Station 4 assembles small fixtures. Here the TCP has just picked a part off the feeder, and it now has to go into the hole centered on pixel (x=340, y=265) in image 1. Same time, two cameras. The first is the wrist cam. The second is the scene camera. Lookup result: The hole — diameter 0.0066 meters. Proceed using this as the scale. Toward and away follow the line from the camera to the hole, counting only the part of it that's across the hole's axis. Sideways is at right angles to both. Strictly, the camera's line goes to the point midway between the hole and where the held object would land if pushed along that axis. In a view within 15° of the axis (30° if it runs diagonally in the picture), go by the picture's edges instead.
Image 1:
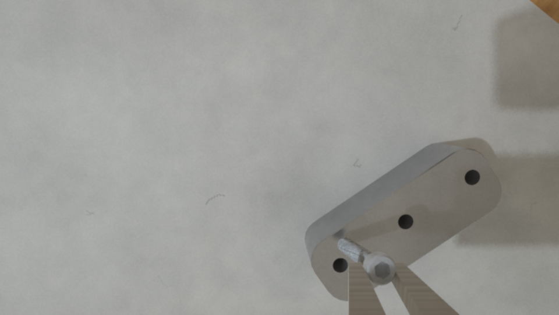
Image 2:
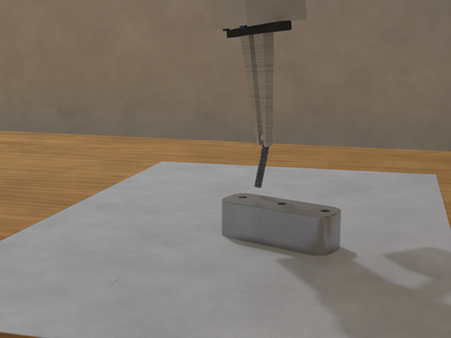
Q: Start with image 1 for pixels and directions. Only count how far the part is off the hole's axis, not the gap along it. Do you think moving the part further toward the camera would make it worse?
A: Yes
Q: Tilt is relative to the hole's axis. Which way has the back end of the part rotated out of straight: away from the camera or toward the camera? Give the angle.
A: Toward the camera, 7°
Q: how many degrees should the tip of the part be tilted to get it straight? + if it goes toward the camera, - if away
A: +7°
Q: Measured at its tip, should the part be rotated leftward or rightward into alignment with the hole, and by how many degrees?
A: Rightward, 8°
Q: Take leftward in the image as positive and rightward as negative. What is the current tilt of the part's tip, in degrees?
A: 8°
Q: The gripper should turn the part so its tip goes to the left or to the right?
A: So the tip goes to the right.
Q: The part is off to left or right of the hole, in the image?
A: Right
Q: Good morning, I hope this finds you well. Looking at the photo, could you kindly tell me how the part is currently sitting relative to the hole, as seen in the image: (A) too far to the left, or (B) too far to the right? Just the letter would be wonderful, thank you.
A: B
